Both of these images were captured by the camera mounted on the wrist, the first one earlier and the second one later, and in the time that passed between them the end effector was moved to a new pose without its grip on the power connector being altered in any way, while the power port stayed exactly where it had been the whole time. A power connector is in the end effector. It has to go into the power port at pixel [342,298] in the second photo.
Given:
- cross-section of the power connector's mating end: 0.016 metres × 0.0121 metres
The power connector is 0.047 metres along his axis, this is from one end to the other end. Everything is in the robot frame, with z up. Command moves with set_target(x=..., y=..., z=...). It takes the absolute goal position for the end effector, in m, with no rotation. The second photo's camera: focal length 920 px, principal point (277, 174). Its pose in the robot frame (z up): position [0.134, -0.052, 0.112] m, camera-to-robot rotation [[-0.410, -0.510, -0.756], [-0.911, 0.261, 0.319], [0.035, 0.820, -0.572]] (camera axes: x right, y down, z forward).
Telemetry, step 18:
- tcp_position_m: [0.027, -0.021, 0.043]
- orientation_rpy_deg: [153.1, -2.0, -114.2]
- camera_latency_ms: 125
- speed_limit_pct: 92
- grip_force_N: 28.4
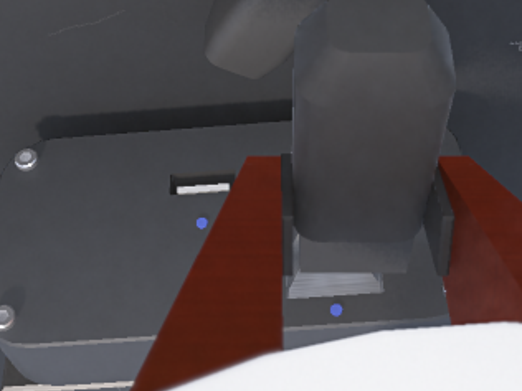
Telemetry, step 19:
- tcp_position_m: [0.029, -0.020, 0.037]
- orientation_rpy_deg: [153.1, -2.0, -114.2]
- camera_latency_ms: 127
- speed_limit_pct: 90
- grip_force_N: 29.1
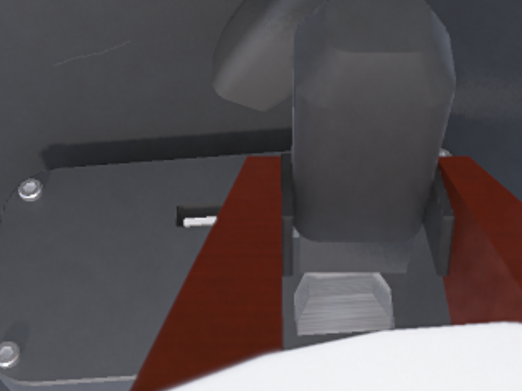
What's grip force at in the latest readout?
29.1 N

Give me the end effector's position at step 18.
[0.027, -0.021, 0.043]

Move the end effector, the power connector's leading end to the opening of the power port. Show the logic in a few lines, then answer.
Now at [0.029, -0.020, 0.037]
Move by [-0.018, 0.008, 0.000]
x: 0.029 - 0.018 = 0.011
y: -0.020 + 0.008 = -0.012
z: 0.037 + 0.000 = 0.037
Answer: set_target(x=0.011, y=-0.012, z=0.037)
